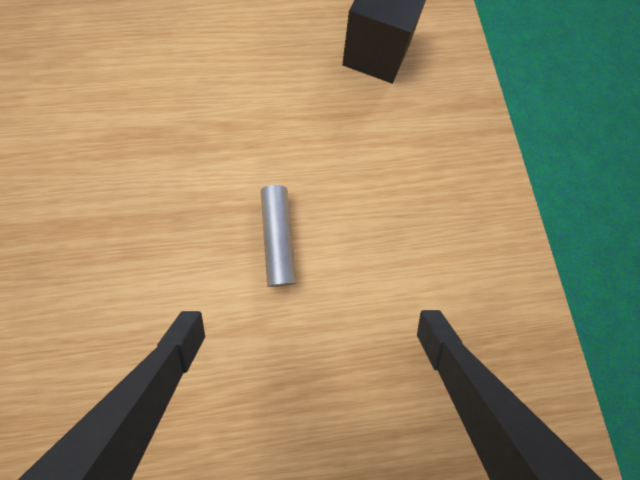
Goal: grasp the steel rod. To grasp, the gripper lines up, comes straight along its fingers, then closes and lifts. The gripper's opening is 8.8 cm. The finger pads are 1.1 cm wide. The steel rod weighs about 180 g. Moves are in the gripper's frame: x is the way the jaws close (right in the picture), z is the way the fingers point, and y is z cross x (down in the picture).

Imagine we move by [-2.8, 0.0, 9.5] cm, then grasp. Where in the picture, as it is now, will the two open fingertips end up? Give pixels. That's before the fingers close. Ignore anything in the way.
[211, 240] and [333, 241]

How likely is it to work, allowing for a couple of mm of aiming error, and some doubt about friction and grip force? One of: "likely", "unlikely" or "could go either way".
likely

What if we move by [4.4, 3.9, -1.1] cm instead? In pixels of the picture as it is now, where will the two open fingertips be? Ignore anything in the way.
[311, 415] and [515, 412]

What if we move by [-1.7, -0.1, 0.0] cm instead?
[160, 322] and [376, 321]

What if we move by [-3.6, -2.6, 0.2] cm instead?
[99, 265] and [332, 265]

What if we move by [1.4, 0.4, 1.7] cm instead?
[248, 308] and [435, 307]

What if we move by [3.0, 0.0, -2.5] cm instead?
[270, 372] and [532, 369]

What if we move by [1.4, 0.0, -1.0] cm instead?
[230, 342] and [462, 340]

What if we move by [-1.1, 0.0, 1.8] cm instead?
[193, 300] and [381, 299]

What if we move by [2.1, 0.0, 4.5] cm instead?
[270, 273] and [427, 273]
